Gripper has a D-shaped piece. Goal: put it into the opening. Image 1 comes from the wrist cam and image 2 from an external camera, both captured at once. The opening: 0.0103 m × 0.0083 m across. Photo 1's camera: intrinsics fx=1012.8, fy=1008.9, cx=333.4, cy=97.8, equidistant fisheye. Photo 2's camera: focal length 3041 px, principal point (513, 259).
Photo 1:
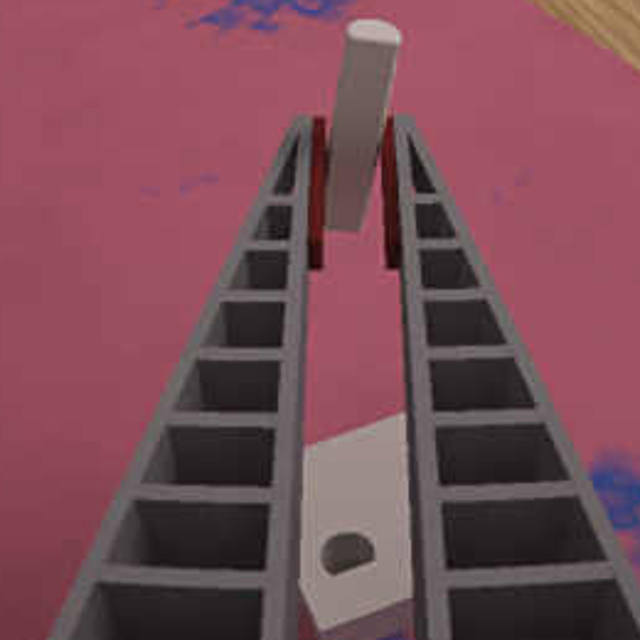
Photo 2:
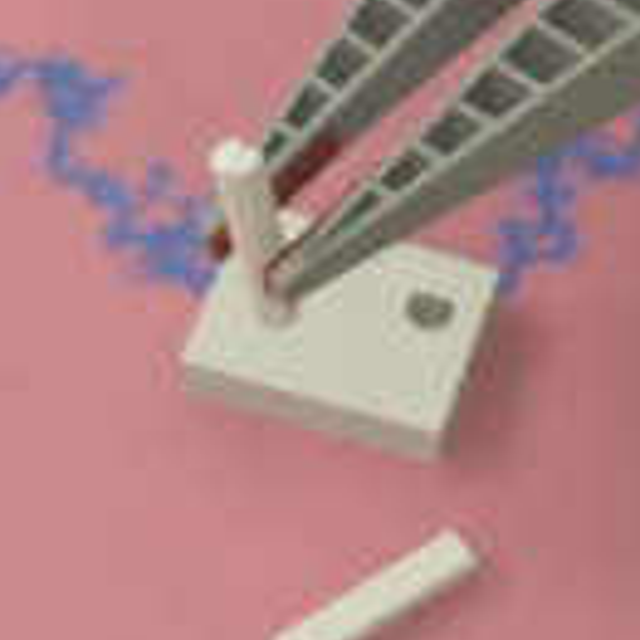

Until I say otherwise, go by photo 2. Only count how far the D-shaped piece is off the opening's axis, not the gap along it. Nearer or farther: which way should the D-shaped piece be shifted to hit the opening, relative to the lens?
Farther
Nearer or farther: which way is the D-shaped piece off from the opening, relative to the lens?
Nearer
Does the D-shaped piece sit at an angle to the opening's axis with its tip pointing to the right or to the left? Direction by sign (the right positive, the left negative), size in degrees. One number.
9
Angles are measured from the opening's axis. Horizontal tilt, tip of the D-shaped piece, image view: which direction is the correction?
Left
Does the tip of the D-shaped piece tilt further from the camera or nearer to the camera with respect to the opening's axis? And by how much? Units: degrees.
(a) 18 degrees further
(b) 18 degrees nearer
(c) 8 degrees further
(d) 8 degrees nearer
d
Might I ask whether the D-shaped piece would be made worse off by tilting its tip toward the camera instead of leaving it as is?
Yes
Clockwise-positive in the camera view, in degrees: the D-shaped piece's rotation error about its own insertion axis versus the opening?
22°
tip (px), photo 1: (339, 223)
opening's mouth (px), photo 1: (346, 555)
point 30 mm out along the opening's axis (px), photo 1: (333, 462)
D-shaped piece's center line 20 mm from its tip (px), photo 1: (355, 136)
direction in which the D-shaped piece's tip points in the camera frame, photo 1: [-0.13, 0.82, 0.55]
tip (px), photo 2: (278, 313)
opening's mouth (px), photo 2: (430, 308)
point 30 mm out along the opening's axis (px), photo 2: (435, 221)
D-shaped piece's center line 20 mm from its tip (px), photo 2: (258, 237)
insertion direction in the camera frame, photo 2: [-0.05, 0.57, 0.82]
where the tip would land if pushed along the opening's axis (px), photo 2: (281, 442)
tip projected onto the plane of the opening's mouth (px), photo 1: (356, 383)
